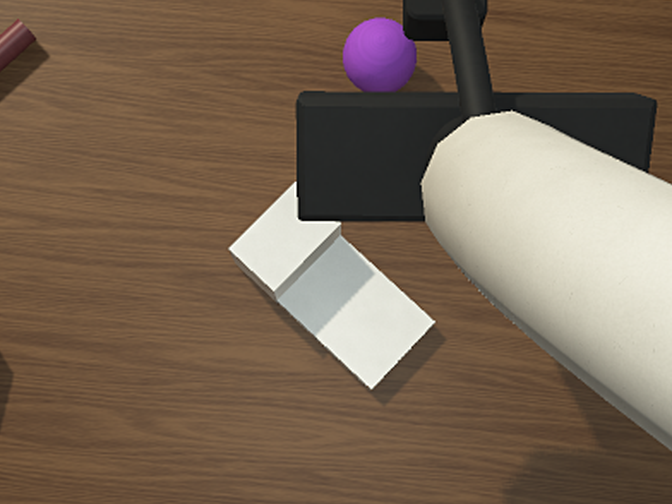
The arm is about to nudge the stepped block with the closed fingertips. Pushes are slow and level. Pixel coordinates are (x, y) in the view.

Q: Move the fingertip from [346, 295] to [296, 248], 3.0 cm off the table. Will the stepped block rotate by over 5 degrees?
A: No.
